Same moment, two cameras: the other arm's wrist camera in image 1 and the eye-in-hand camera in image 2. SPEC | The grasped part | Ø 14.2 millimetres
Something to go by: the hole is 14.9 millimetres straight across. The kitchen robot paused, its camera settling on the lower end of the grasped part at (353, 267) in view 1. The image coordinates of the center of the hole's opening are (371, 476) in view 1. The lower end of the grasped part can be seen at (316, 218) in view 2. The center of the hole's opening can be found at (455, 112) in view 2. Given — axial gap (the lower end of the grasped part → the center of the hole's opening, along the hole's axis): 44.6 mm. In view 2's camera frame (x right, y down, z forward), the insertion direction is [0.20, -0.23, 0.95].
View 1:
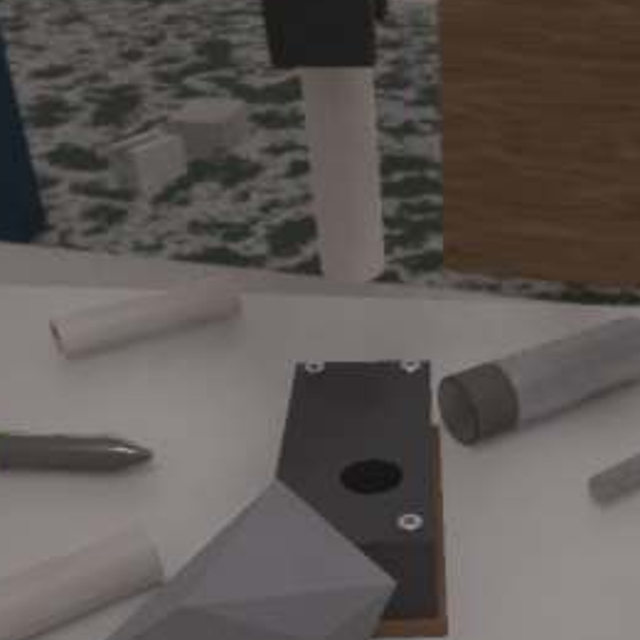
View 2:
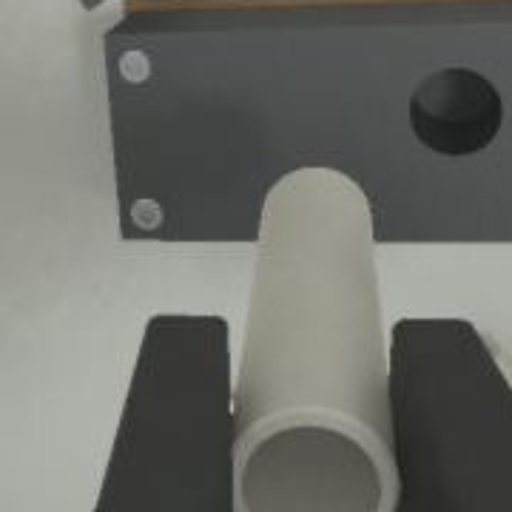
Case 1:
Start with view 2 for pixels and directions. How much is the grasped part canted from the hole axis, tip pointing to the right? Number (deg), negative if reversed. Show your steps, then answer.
Tip at (316, 218)
50 mm back along its center line: (312, 413)
If it were straight, that would be at (263, 410)
The difference has a component of 49.1 px to the right
At about 11.12 px/mm, that's 49.1 / 11.12 = 4.4 mm
Its rear end leans asin(4.4 / 50) = 5° that way, so its tip points to the left
So: -5
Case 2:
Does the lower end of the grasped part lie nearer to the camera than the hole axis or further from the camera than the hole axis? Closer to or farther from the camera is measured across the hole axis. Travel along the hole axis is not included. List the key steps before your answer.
View 2: tip at (316, 218), hole at (455, 112)
View 1: tip at (353, 267), hole at (371, 476)
Let g be the gap along the axis, d the offset away from view 2's camera, and s the offset to the right in view 2
s ≈ -18.0 mm
In view 2 it looks 13.0 mm out along the axis: 0.26 g + 0.95 d + 0.17 s = 13.0
In view 1 it looks 47.4 mm out along the axis: 0.83 g + 0.11 d - 0.54 s = 47.4
Solving: g = 44.8 mm, d = 4.6 mm
So: further
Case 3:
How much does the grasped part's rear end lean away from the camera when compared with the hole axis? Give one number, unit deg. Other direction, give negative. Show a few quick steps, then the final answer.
If it were straight, the grasped part would be seen about 21° from end-on
It's seen about 20° from end-on
Its rear end leans 21 - 20 = 1° nearer to the camera, so its tip points further from the camera
So: -1
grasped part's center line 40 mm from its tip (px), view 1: (338, 87)
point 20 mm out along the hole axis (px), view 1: (366, 402)
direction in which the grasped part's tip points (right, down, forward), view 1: [-0.01, 0.76, 0.65]
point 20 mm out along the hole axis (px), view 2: (457, 148)
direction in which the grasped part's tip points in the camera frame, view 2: [0.11, -0.23, 0.97]
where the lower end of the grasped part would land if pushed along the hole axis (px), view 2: (341, 125)
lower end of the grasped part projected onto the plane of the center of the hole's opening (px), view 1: (366, 435)
